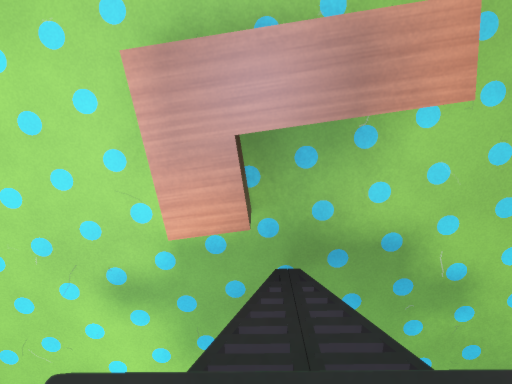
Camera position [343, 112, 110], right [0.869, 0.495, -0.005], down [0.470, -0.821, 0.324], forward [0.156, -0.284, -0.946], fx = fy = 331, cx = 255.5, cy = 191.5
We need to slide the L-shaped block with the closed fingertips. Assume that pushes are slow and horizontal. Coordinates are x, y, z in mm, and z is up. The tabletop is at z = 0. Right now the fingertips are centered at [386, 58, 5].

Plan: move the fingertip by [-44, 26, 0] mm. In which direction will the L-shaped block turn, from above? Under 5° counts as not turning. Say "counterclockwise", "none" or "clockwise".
clockwise

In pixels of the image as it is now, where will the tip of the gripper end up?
[212, 152]

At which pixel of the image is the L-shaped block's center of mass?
[272, 103]

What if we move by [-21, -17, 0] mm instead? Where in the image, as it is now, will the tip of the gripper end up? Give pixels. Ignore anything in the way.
[215, 283]

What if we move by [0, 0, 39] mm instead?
[300, 360]
